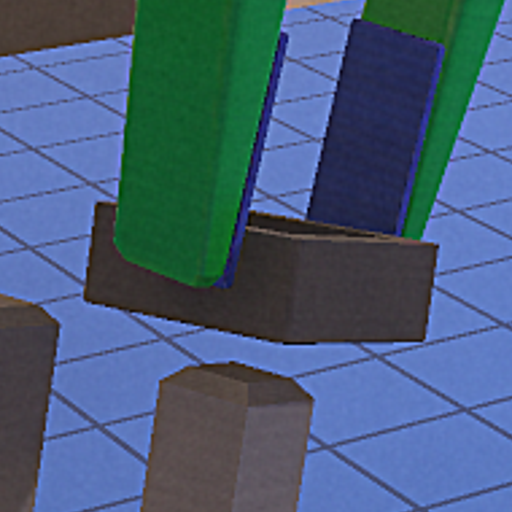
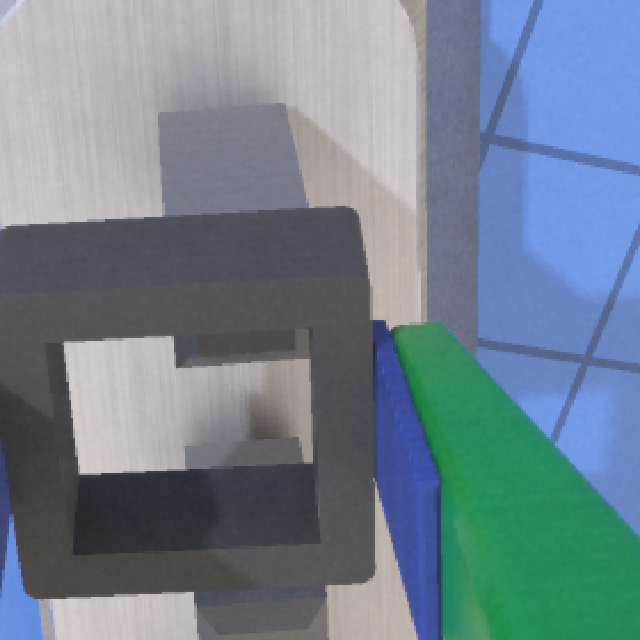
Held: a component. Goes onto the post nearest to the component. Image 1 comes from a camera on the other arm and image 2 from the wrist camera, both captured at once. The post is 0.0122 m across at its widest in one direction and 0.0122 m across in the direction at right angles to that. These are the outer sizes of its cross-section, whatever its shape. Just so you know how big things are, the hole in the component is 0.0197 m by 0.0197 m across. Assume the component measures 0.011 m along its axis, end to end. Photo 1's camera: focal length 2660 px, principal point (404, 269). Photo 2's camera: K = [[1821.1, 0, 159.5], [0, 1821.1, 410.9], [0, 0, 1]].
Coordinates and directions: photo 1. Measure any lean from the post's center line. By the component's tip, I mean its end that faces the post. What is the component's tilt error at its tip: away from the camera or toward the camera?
The tip is off by 4° toward the camera.
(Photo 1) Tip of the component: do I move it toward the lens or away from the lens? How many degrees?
Away from the lens, 4°
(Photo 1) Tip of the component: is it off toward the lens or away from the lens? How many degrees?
Toward the lens, 4°
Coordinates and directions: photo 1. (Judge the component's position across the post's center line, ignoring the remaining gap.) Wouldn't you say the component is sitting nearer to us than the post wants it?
No
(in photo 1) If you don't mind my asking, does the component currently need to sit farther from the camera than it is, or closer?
closer
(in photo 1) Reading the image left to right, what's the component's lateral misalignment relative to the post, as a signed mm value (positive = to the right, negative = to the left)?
+0.9 mm
